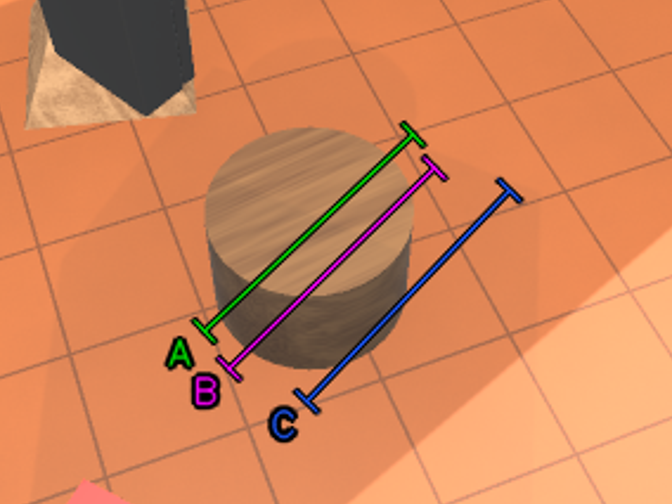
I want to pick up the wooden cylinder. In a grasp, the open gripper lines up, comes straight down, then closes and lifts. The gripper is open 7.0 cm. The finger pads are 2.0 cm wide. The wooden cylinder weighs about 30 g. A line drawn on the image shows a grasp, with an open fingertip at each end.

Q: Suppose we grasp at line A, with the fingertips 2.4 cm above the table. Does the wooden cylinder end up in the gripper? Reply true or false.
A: true
